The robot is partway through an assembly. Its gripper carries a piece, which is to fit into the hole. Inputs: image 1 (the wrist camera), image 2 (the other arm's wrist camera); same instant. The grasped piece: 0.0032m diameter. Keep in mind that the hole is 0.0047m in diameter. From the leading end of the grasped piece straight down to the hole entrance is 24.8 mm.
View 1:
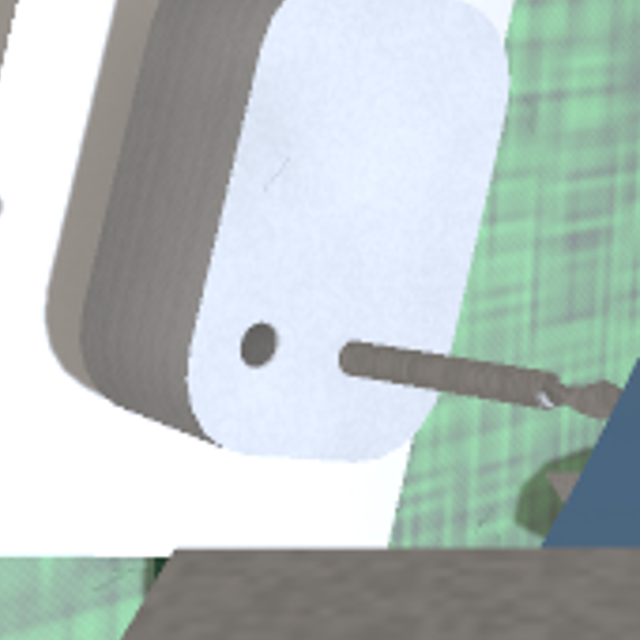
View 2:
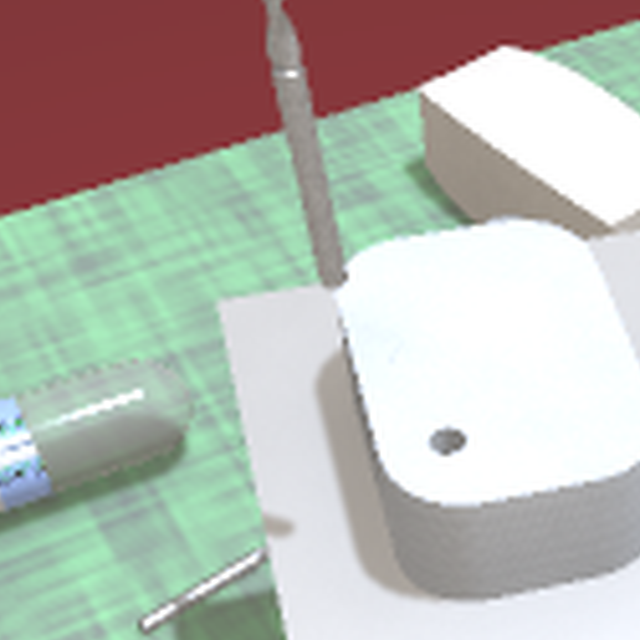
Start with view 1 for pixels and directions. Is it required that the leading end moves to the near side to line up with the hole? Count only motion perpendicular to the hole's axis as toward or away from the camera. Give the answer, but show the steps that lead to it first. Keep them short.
View 1: leading end at (350, 357), hole at (260, 345)
View 2: leading end at (334, 282), hole at (447, 440)
Let g be the gap along the axis, d the offset away from view 1's camera, and s the offset downward in view 1
s ≈ -1.6 mm
In view 1 it looks 8.0 mm out along the axis: 0.65 g + 0.76 d = 8.0
In view 2 it looks -10.6 mm across the axis (right is positive): 1.0 d - 0.02 s = -10.6
Solving: g = 24.7 mm, d = -10.6 mm
=> No
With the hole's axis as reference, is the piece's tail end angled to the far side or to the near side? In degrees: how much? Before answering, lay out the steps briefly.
If it were straight, the piece would be seen about 43° from end-on
It's seen about 40° from end-on
Its tail end leans 43 - 40 = 3° to the near side, so its leading end points to the far side
=> Near side, 3 deg
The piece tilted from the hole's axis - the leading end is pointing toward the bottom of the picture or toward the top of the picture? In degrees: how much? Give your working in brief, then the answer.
Leading end at (350, 357)
30 mm back along its center line: (584, 396)
If it were straight, that would be at (585, 436)
The difference has a component of 36.5 px toward the top of the picture
At about 12.2 px/mm, that's 36.5 / 12.2 = 3.0 mm
Its tail end leans asin(3.0 / 30) = 6° that way, so its leading end points toward the bottom of the picture
=> Down, 6 deg
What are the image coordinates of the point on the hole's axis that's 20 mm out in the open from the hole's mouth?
(389, 389)
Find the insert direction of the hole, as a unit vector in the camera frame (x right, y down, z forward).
[-0.76, -0.15, 0.63]
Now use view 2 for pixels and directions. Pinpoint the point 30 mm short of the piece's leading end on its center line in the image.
(278, 30)
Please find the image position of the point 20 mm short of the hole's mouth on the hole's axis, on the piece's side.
(433, 318)
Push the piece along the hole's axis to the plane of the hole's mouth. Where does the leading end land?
(360, 437)
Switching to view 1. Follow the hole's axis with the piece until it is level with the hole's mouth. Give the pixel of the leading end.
(187, 303)
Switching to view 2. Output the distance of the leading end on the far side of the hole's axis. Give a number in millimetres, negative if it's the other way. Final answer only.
+2.2
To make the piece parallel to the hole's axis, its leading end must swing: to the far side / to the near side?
Far side
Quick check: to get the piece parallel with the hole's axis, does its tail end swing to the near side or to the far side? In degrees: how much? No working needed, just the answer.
Near side, 6 deg
